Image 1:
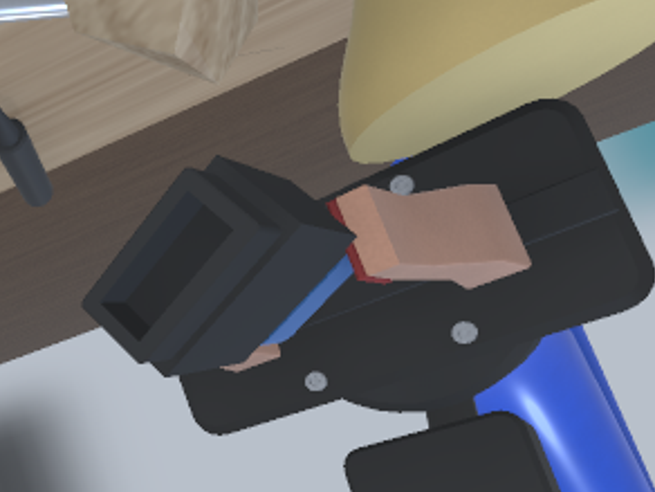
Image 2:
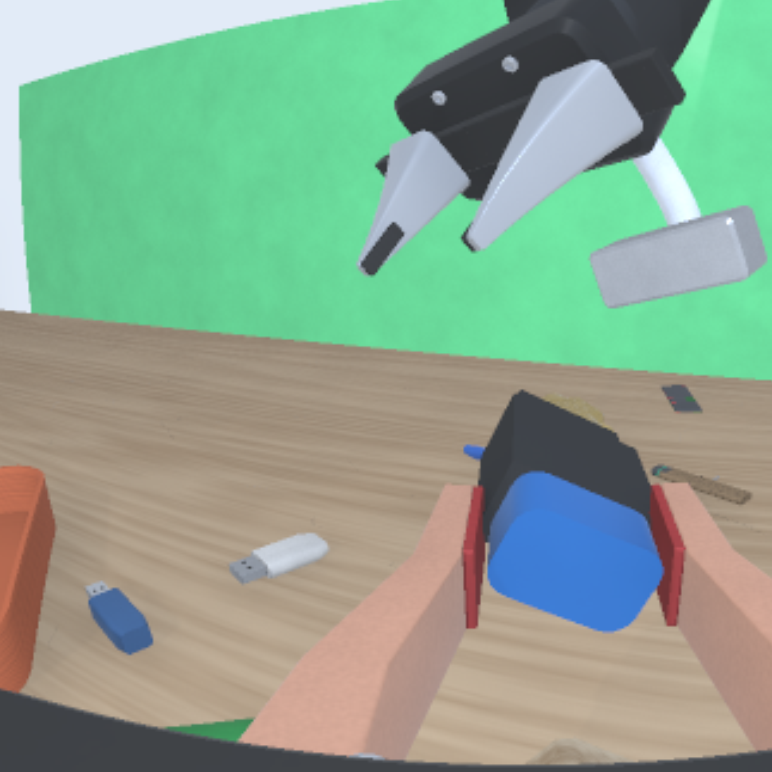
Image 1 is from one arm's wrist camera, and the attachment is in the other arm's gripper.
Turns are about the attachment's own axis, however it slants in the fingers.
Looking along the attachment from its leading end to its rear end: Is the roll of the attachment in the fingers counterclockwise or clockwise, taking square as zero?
counterclockwise

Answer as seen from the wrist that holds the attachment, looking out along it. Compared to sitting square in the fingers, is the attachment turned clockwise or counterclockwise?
clockwise
